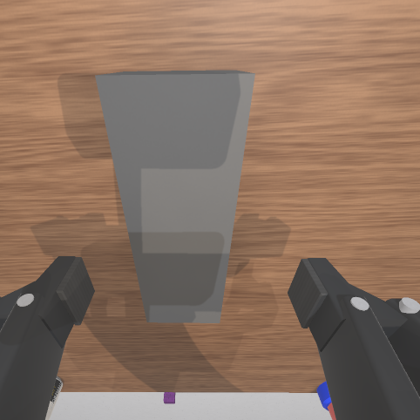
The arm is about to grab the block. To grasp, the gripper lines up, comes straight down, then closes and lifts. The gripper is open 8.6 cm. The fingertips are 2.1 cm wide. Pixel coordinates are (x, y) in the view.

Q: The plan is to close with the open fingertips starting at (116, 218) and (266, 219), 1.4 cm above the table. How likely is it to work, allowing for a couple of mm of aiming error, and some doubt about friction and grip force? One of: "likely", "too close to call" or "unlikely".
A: likely
